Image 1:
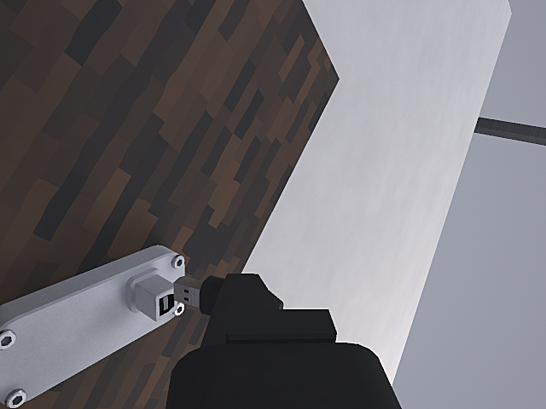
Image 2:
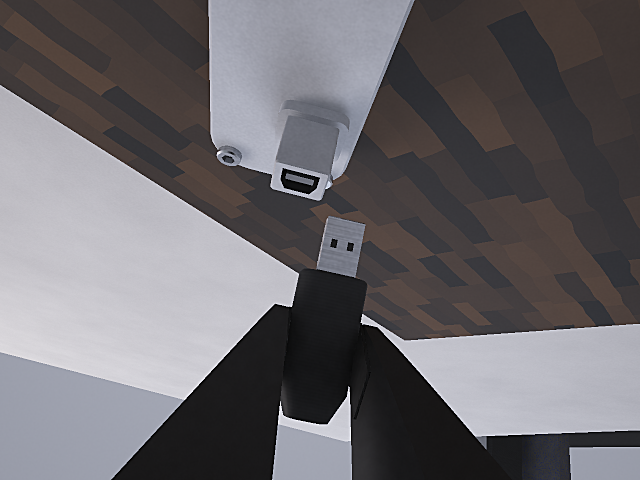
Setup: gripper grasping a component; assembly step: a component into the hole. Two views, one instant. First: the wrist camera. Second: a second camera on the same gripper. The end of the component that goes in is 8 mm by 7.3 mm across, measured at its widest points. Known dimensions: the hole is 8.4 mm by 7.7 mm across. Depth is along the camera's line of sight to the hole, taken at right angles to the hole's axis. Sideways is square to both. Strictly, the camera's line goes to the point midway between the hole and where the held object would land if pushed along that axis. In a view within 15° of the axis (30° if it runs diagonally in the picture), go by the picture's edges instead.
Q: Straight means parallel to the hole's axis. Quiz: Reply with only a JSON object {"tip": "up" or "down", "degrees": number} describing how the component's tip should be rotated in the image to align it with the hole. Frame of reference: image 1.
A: {"tip": "up", "degrees": 13}
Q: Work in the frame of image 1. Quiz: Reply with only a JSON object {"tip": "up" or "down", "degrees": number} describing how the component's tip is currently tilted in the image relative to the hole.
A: {"tip": "down", "degrees": 13}
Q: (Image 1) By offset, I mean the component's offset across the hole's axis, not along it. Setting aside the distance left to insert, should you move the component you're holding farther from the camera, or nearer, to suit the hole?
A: Farther
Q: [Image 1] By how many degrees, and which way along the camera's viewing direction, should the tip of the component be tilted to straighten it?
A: 11° away from the camera
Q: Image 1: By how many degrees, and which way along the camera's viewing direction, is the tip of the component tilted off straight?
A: 11° toward the camera
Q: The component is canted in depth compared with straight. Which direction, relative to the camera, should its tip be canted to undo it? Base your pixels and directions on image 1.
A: Away from the camera
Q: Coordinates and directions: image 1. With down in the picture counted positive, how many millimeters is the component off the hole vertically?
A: -7.8 mm
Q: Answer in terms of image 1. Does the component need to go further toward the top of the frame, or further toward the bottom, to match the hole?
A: Further toward the bottom
